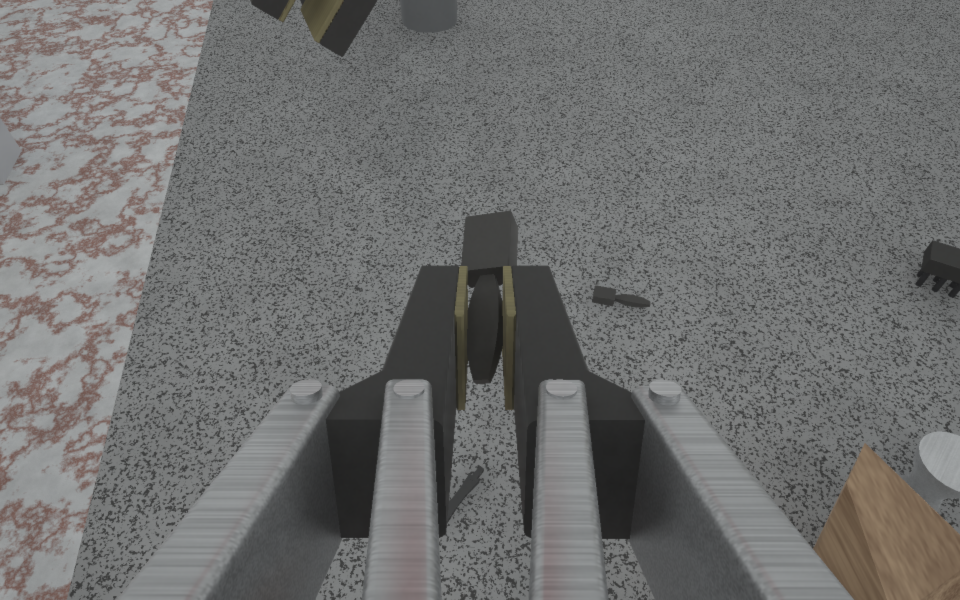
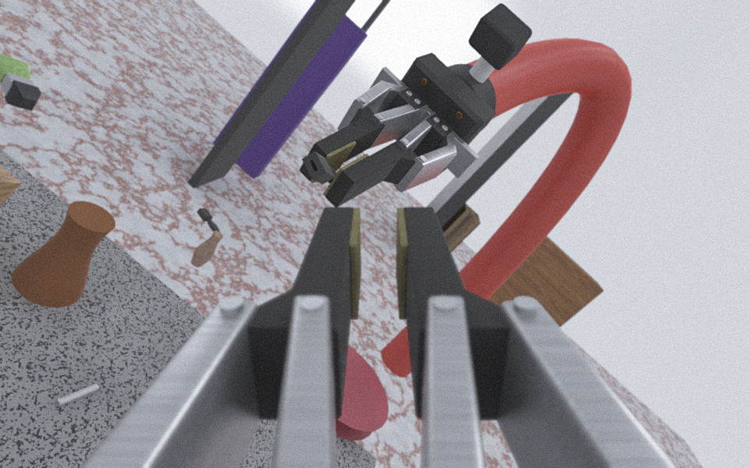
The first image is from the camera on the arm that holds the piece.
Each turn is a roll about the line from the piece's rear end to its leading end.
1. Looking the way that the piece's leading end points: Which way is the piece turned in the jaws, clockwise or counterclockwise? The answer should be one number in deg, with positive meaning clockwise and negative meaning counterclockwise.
-16
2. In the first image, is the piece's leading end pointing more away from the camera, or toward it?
Away
